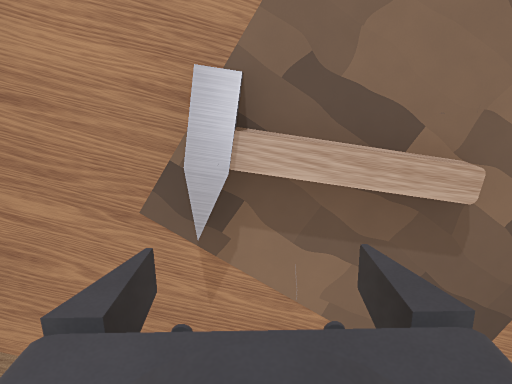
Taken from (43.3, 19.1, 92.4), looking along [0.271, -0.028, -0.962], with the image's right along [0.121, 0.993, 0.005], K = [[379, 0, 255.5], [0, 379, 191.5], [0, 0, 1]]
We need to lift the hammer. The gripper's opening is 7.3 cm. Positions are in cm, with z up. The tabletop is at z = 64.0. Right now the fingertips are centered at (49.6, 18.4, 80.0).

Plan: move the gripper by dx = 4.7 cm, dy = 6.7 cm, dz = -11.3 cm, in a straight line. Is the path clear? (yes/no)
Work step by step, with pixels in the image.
Path of the gripper's tip: (257, 267) to (362, 241)
Height above the table: 16.0 cm to 4.8 cm
Nothing is in the way.
Answer: yes

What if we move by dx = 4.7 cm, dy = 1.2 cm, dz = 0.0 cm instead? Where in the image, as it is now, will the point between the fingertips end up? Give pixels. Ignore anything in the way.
(301, 373)

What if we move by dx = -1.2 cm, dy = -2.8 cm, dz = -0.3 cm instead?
(176, 242)

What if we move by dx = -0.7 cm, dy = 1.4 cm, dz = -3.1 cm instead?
(286, 215)

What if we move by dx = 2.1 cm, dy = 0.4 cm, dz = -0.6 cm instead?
(274, 307)
